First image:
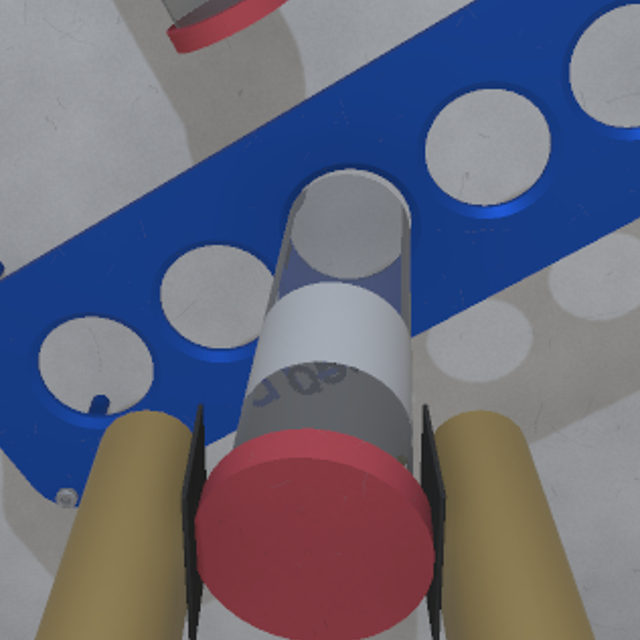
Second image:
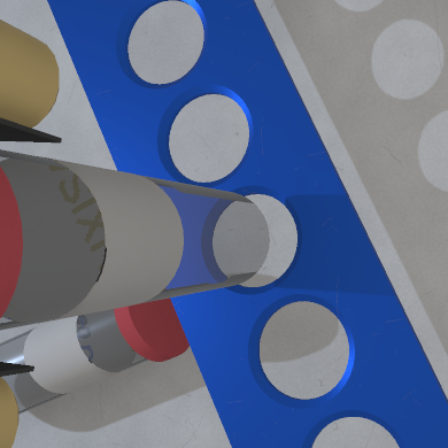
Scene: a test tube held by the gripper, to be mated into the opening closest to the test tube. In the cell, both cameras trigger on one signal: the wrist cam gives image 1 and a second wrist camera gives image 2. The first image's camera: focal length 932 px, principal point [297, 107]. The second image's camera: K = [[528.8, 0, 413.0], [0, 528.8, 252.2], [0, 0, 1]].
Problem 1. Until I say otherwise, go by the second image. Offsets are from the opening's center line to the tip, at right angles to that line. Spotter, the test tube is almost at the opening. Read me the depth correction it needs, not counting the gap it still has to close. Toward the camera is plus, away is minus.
+3 mm

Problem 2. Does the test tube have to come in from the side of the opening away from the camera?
Yes

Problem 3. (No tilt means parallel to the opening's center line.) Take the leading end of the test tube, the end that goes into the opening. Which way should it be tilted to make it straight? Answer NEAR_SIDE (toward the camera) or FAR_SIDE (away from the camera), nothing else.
NEAR_SIDE

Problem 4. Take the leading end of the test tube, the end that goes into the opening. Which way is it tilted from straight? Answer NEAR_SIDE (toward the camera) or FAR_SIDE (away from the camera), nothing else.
FAR_SIDE

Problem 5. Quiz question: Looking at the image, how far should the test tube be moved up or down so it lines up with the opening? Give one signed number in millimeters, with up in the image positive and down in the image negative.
+1 mm

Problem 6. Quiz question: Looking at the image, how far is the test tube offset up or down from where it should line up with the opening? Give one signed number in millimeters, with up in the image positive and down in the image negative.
-1 mm

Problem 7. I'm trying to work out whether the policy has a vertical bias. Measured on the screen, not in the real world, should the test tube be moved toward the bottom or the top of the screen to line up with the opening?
Top

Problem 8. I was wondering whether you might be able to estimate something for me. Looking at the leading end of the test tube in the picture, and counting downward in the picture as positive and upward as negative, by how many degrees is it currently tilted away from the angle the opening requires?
-5°

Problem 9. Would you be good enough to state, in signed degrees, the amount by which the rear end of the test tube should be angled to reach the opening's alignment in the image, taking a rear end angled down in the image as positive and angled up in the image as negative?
-5°

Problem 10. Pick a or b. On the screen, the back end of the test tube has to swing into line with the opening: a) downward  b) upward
b
